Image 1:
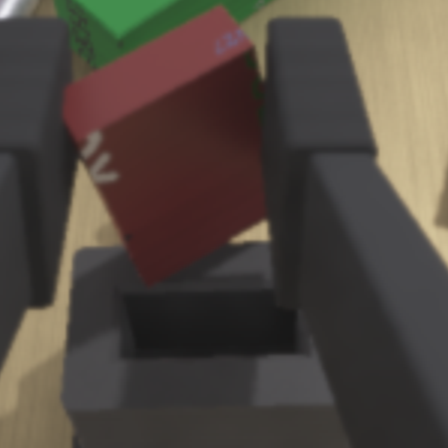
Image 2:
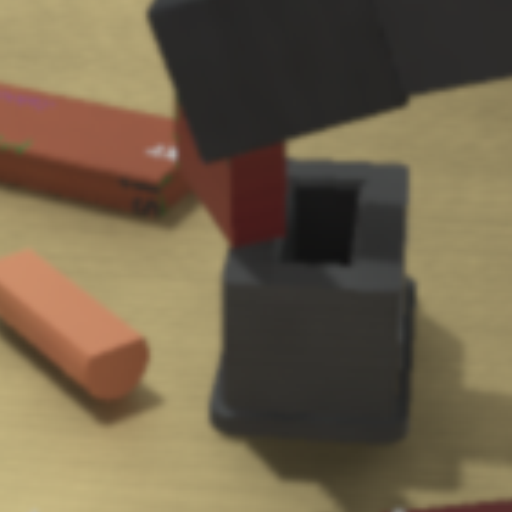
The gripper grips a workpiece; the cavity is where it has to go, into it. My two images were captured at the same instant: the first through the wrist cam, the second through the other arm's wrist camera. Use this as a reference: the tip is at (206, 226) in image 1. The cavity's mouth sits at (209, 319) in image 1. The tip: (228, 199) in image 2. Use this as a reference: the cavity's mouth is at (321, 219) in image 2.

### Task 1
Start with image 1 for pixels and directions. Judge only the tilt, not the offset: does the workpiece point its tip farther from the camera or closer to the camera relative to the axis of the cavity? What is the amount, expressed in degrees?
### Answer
0 deg

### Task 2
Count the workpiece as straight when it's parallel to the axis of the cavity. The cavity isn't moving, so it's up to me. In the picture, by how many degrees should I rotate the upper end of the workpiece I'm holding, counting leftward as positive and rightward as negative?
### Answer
-7°

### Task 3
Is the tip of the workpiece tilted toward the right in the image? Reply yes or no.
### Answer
yes

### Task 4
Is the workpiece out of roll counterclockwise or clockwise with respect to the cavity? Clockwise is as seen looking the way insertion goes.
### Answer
counterclockwise

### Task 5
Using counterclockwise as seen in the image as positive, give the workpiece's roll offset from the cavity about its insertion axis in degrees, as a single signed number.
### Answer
28

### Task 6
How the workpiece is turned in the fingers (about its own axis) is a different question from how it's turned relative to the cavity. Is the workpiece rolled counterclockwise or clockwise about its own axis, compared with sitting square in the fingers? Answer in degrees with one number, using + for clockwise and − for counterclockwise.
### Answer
-28

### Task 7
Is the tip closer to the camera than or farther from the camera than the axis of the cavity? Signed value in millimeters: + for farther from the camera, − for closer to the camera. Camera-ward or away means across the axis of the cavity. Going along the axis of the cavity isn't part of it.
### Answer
+14.4

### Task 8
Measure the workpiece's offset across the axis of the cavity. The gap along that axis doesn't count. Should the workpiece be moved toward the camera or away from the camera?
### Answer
toward the camera
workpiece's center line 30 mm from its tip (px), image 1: (165, 111)
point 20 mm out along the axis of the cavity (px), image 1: (201, 251)
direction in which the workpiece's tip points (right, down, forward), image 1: [0.19, 0.60, 0.78]
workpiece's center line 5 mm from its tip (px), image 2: (228, 172)
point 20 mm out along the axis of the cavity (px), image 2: (323, 101)
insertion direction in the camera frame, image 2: [0.00, 0.89, 0.45]
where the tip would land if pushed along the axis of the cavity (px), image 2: (228, 215)
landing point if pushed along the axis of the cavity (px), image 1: (207, 236)

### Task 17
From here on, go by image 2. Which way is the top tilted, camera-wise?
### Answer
Toward the camera.

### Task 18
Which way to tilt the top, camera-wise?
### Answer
Away from the camera.
